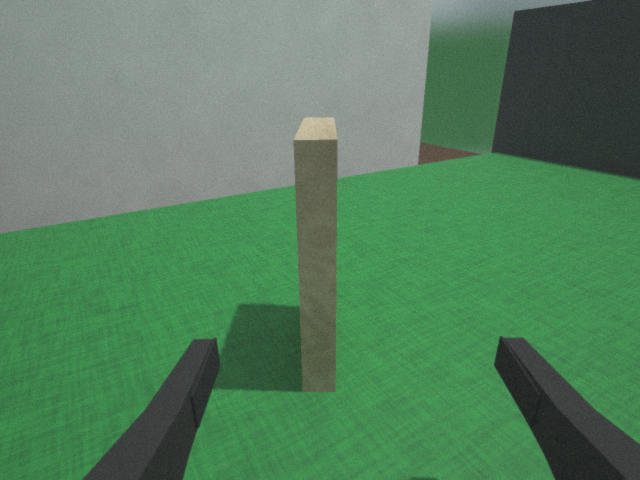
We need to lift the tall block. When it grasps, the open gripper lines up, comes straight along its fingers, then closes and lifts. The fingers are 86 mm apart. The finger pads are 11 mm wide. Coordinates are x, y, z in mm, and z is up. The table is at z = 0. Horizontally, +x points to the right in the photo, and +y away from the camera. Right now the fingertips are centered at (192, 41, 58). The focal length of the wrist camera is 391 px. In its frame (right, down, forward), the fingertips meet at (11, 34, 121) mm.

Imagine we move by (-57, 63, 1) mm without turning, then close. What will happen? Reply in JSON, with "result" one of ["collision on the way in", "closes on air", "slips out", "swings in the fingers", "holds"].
{"result": "collision on the way in"}

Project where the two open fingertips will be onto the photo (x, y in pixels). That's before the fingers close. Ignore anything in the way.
(125, 259) and (313, 258)
